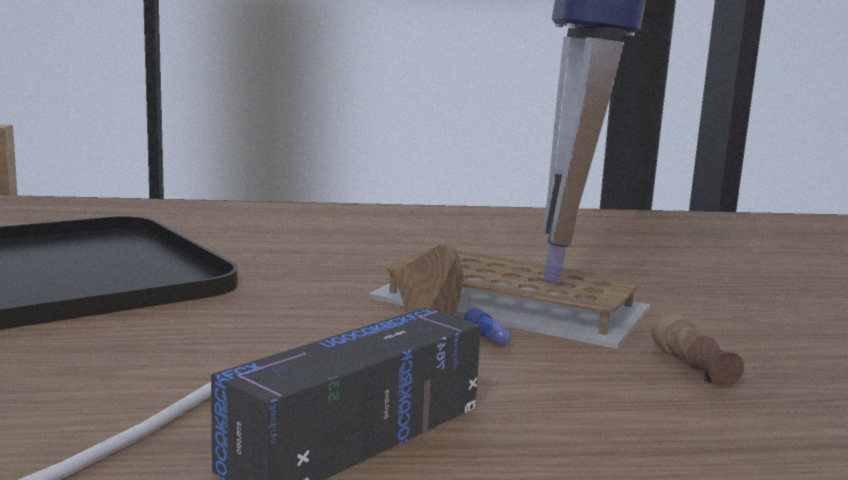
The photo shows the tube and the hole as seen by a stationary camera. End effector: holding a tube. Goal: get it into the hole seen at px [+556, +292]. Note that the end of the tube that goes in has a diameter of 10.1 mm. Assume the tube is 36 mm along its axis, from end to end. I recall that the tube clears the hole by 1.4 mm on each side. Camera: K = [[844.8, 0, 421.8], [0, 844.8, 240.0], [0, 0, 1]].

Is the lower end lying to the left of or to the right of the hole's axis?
left
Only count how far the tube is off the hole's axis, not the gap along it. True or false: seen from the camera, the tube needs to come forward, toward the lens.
True
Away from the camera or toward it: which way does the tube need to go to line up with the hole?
toward
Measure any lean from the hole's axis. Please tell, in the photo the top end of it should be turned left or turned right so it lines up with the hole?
left
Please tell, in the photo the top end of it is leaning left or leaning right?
right
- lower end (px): (551, 283)
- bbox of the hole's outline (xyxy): [545, 288, 567, 295]
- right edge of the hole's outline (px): (567, 293)
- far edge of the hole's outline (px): (557, 289)
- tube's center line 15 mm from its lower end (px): (555, 259)
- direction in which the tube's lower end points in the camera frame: [-0.14, 0.96, 0.23]
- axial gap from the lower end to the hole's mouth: 2.0 mm
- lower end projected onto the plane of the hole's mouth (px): (550, 286)
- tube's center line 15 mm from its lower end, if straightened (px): (553, 258)
